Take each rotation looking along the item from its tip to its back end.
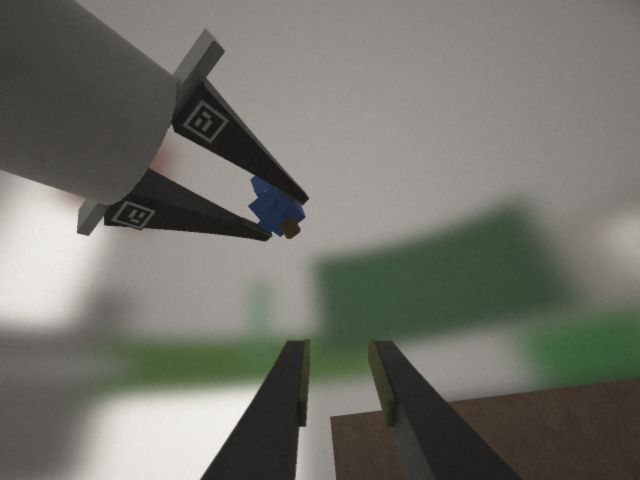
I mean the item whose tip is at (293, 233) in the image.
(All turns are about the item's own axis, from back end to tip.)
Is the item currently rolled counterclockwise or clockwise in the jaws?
Clockwise
